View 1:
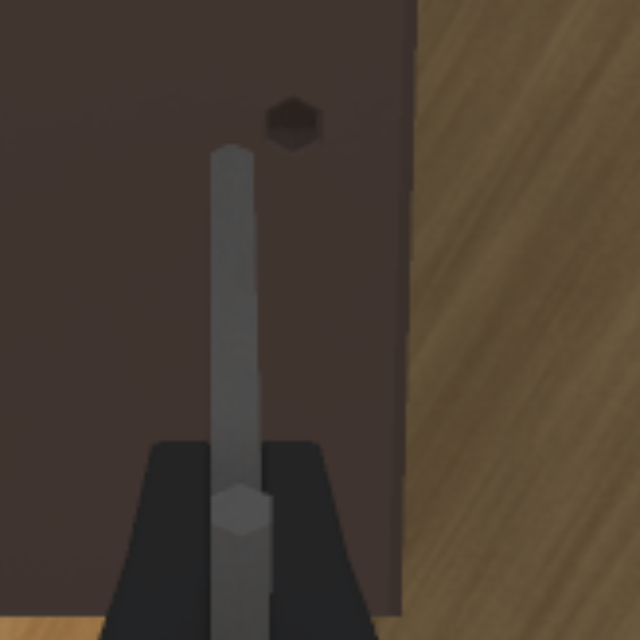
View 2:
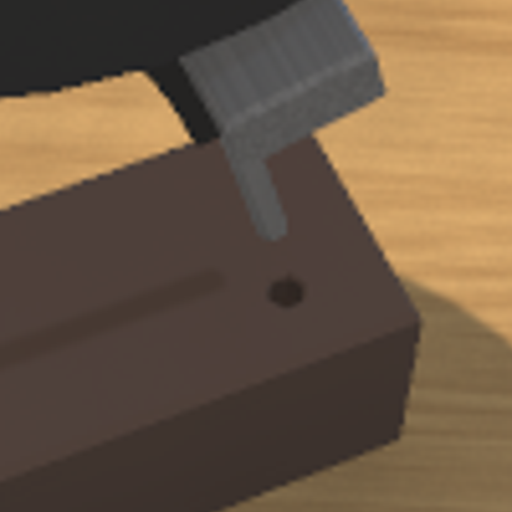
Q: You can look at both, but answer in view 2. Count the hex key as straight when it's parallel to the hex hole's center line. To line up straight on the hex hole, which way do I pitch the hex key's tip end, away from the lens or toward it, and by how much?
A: Toward the lens, 8°
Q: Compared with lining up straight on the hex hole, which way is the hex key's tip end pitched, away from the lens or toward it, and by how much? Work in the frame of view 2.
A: Away from the lens, 8°
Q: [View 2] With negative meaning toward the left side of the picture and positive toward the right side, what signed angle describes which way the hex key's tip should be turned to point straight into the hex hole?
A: -12°
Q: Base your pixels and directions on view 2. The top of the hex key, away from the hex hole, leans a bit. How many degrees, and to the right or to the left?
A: 12° to the left
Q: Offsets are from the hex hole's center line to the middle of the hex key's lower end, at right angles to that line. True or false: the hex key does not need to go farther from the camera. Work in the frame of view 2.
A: True
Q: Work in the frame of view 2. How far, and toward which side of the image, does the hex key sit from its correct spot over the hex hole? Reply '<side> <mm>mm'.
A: left 2mm
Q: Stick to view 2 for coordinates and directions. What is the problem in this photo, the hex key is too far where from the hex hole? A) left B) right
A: A
